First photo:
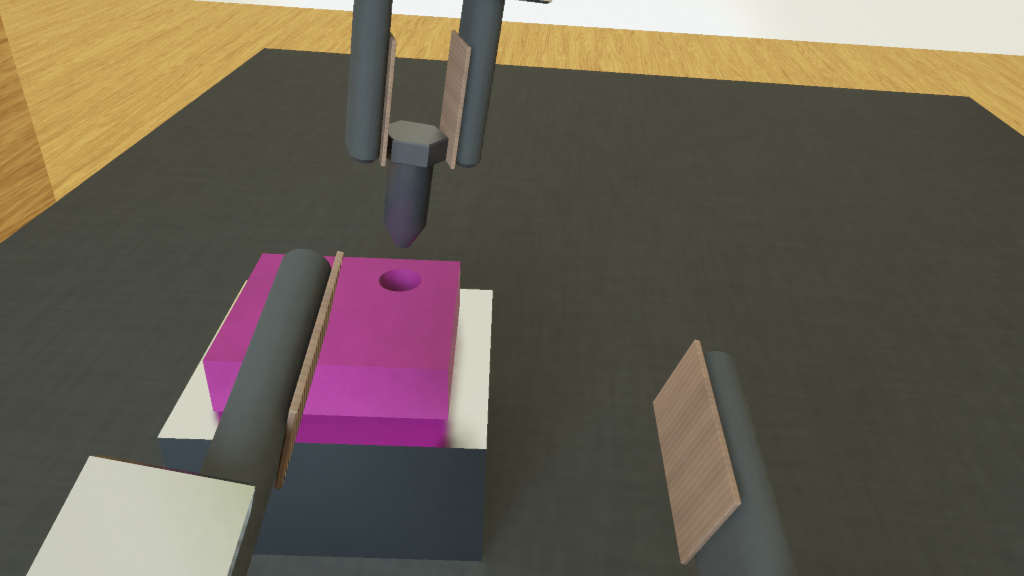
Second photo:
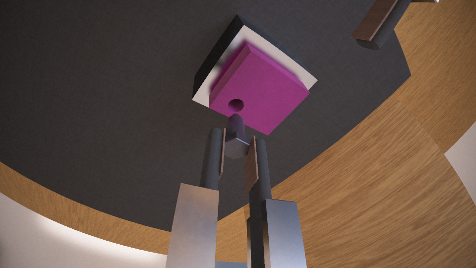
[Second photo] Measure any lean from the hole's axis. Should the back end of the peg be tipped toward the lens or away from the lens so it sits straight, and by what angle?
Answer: Away from the lens, 3°
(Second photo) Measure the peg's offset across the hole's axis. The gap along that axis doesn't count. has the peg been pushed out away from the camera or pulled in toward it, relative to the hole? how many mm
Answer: pushed out away from the camera, 0.8 mm
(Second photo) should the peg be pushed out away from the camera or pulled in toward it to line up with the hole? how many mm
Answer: pulled in toward the camera, 0.8 mm
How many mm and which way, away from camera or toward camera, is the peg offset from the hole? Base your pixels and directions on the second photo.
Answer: 0.8 mm away from the camera.
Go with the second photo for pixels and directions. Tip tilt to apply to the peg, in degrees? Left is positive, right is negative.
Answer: +6°
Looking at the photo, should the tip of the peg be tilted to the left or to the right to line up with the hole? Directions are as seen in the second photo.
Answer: To the left.
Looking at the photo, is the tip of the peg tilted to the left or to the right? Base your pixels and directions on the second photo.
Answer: To the right.
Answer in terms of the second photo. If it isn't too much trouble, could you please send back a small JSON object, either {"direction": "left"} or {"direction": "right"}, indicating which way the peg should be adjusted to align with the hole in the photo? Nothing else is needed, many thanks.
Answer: {"direction": "right"}
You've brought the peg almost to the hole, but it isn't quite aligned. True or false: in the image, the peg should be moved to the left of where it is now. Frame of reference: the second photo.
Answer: False
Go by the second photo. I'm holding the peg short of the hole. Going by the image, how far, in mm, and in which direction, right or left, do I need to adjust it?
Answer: 2.0 mm, right
